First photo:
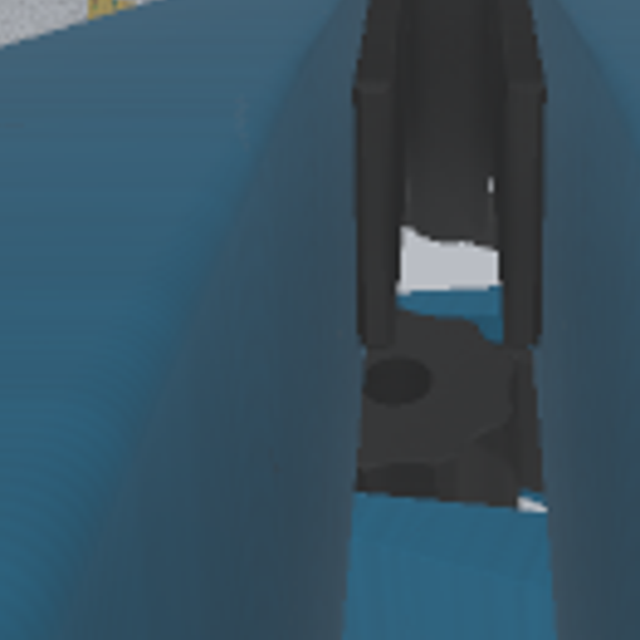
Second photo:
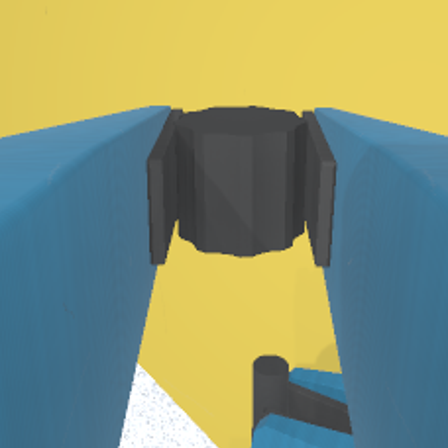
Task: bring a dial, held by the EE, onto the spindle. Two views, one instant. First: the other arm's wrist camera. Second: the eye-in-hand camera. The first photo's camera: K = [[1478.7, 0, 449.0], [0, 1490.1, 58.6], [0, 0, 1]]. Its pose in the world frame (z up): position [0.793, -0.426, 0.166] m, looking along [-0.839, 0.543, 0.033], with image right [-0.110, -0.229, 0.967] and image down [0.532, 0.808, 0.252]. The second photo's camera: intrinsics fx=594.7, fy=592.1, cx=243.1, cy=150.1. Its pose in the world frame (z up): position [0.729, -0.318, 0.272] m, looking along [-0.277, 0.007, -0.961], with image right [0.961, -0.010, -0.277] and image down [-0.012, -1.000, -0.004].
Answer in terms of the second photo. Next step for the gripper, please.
Shift the dial 0.0054 m to the right and 0.0070 m toward the viewer. Then push it straight on.

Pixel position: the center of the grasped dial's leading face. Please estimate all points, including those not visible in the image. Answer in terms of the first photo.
(396, 380)

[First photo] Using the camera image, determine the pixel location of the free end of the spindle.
(449, 220)

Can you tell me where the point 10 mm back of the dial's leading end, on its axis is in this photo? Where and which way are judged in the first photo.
(402, 468)

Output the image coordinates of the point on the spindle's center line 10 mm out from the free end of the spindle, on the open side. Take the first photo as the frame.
(449, 325)

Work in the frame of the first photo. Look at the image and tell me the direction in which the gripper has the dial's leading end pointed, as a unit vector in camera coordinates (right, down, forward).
[-0.03, -0.89, -0.46]

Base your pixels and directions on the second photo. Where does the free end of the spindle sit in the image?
(270, 365)

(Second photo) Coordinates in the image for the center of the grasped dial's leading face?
(241, 230)

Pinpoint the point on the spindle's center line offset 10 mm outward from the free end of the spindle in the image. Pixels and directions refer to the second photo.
(271, 312)

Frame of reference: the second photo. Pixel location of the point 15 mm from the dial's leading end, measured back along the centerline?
(240, 147)

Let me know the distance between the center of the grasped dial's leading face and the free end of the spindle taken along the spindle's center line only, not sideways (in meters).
0.0218 m

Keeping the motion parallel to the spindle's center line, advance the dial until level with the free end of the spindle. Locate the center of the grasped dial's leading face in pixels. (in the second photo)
(240, 341)

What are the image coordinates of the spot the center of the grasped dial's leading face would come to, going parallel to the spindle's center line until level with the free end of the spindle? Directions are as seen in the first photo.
(392, 168)
